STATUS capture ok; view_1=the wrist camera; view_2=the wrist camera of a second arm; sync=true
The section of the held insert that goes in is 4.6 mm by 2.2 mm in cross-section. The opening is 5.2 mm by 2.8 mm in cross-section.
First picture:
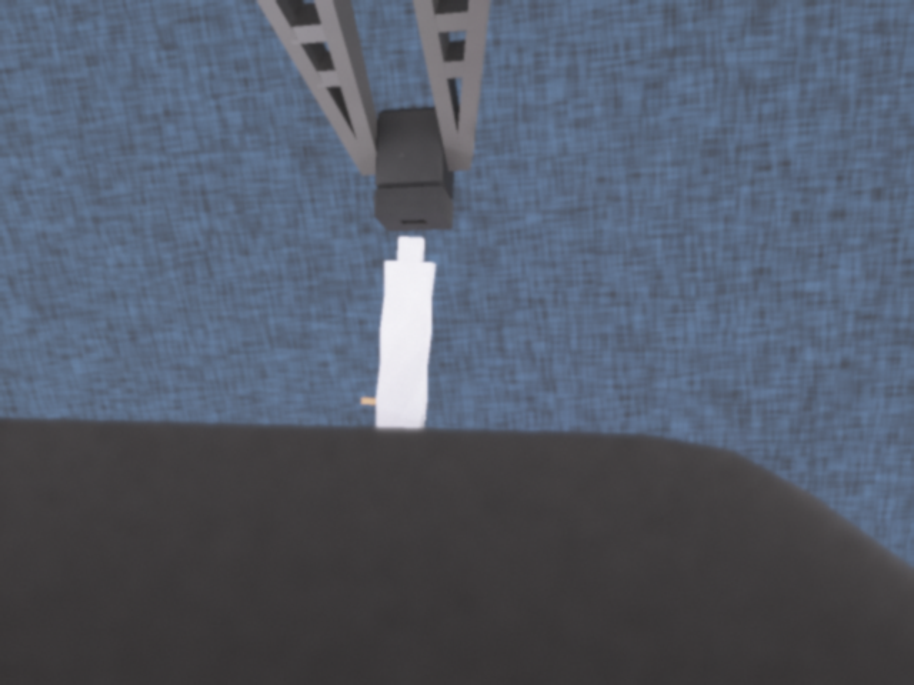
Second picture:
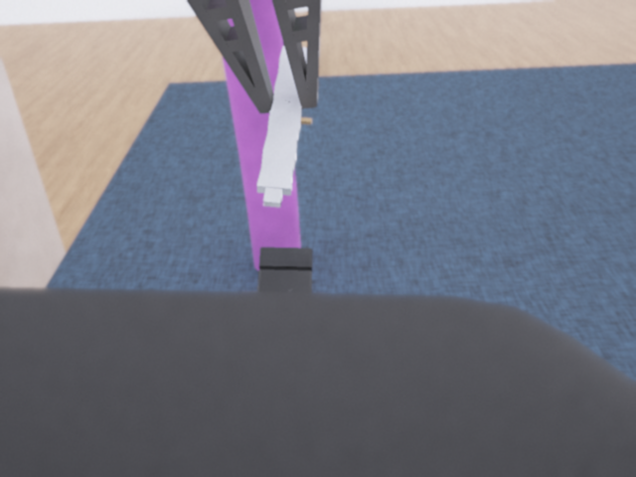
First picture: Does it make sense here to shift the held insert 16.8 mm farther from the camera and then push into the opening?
No. Tilt the held insert's tail end 9 deg closer to the camera, pivoting on its tip. Then make that move, and slide it straight in.

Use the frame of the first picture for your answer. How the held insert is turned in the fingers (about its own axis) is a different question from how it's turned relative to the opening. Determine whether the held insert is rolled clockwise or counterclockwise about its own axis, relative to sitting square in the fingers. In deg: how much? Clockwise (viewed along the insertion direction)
Unclear from this view: somewhere between 3 deg counterclockwise and 32 deg counterclockwise. I'd look again from closer, or from another side.
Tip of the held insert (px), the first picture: (411,238)
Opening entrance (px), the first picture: (414,222)
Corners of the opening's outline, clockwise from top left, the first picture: (400,221), (424,220), (427,223), (404,224)
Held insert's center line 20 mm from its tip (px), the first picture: (405,339)
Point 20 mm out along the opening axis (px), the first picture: (411,313)
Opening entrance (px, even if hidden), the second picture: (286,256)
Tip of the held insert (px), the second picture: (272,204)
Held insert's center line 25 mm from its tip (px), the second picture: (282,137)
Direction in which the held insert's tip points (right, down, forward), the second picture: [-0.08, 0.82, -0.56]
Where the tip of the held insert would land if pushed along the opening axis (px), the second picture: (270,230)
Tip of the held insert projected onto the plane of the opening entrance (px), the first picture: (412,198)
